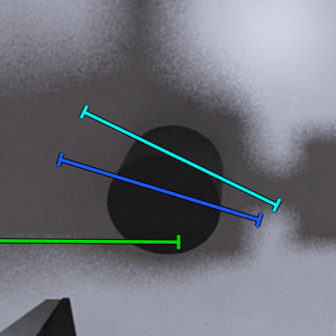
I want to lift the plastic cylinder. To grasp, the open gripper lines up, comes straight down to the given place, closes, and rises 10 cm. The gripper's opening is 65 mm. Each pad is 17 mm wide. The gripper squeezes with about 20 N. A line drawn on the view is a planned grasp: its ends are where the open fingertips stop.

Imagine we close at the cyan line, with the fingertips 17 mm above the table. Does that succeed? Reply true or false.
true
